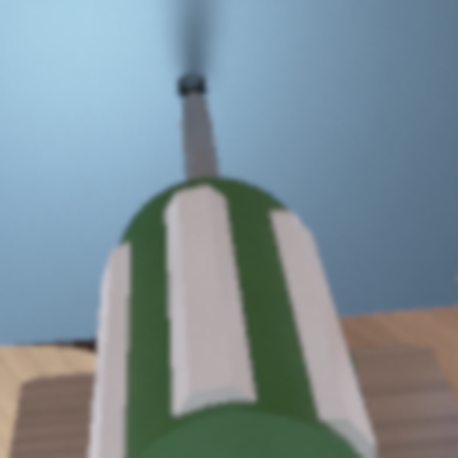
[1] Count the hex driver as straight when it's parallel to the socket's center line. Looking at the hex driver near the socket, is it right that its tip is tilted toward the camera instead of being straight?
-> No
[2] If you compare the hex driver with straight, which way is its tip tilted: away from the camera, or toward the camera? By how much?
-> Away from the camera, 11 degrees
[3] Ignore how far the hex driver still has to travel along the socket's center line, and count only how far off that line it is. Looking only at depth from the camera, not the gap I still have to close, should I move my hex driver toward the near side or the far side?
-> Toward the near side.
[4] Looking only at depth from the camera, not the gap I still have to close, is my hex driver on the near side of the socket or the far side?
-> It's on the far side.
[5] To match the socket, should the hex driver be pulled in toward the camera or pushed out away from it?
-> Pulled in
